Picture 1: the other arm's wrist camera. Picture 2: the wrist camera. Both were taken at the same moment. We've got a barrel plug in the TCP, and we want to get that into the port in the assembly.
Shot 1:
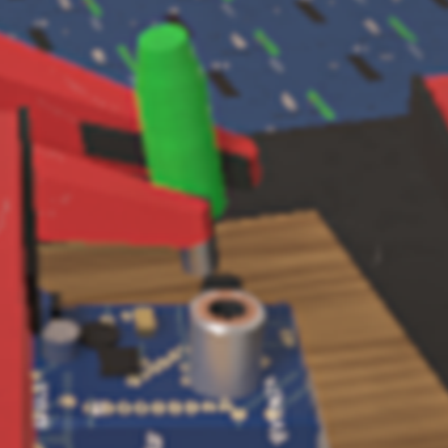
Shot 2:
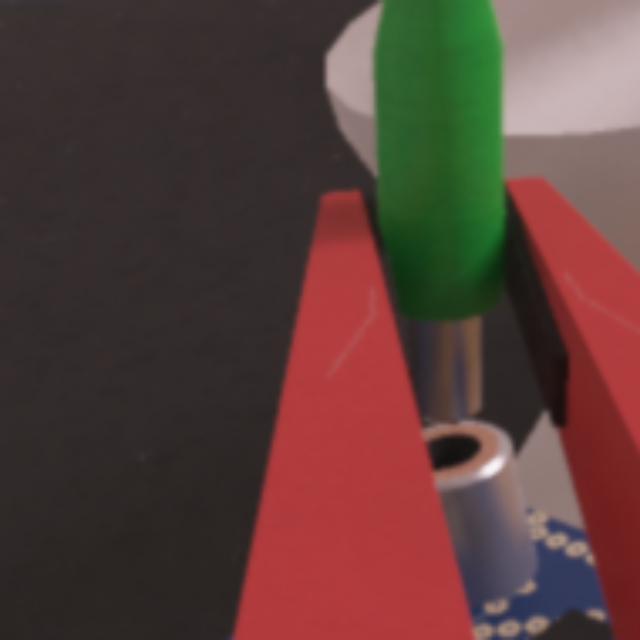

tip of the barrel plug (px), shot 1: [202, 268]
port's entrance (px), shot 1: [227, 309]
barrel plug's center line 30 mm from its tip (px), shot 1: [171, 89]
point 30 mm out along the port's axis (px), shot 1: [236, 120]
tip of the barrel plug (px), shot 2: [446, 412]
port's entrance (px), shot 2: [447, 452]
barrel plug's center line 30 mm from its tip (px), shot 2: [437, 61]
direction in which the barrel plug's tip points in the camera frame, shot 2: [0.07, 0.87, 0.48]
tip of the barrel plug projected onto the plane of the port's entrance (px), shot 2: [461, 473]
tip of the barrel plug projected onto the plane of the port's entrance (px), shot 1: [200, 302]
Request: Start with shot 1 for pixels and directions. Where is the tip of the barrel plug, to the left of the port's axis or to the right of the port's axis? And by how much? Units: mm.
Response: left, 4 mm
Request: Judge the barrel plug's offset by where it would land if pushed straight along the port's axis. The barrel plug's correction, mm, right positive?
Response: 4 mm
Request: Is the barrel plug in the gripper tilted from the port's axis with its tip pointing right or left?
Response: right
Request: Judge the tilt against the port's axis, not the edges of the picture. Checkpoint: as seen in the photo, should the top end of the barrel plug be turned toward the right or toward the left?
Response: right
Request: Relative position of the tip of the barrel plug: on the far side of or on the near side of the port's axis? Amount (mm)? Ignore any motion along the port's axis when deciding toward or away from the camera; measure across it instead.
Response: far side, 1 mm
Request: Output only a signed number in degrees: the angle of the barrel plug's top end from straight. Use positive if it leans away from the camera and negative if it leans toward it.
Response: -7
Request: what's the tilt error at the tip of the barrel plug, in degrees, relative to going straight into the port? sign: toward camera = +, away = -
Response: -7°
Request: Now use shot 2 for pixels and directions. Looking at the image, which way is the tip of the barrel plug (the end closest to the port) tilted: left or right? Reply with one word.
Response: left
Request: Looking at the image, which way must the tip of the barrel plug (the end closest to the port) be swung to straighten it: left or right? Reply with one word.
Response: right
